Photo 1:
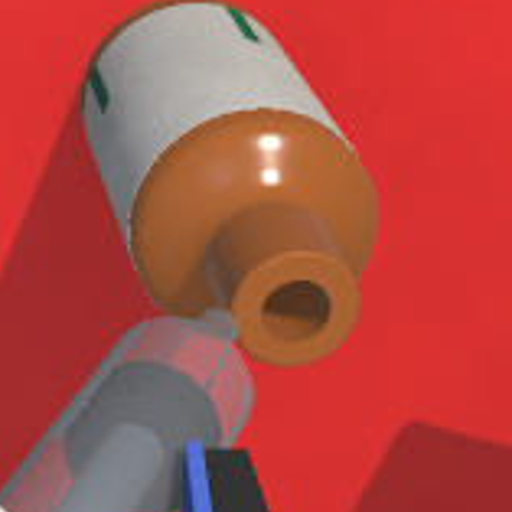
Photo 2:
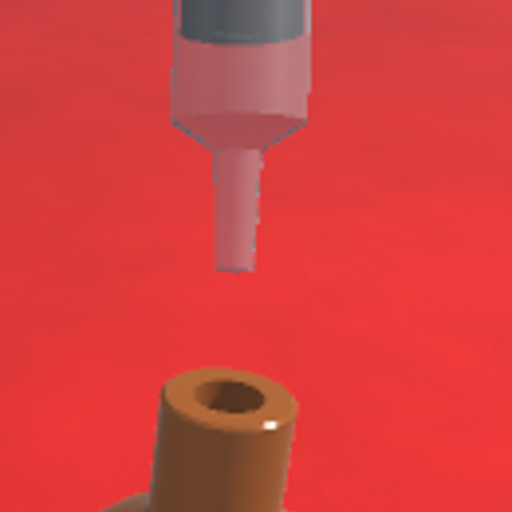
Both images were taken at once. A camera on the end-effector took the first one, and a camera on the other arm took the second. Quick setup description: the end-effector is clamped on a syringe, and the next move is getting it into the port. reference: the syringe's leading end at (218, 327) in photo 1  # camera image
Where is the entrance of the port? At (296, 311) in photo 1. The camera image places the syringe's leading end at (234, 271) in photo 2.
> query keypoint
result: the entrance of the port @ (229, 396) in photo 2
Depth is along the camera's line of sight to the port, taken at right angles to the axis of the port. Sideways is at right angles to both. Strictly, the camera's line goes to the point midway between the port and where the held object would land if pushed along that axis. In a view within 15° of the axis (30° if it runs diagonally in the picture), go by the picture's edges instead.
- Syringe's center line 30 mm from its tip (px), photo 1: (135, 449)
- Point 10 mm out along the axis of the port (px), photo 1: (319, 355)
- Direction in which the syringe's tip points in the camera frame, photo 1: [0.40, -0.37, 0.84]
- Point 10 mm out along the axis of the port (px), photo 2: (240, 307)
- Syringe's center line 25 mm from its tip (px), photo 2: (241, 32)
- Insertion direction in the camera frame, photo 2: [-0.05, 0.85, 0.52]
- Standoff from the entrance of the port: 9.3 mm
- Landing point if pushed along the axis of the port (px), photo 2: (224, 350)
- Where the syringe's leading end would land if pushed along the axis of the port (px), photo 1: (200, 286)
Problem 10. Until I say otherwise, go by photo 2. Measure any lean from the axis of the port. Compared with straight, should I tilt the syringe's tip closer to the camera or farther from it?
Farther from the camera.
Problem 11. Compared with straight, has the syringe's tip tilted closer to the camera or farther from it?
Closer to the camera.
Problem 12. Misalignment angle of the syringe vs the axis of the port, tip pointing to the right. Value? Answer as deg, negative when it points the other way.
6
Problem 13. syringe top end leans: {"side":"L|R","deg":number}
{"side":"L","deg":6}
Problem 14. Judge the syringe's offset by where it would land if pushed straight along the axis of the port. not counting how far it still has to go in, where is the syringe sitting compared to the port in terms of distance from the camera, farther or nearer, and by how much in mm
farther, 11.2 mm
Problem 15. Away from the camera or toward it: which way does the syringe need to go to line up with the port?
toward
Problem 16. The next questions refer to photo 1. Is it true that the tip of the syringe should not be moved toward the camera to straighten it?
No
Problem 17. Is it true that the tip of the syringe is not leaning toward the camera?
Yes
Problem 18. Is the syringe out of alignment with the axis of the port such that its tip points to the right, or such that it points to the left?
Right
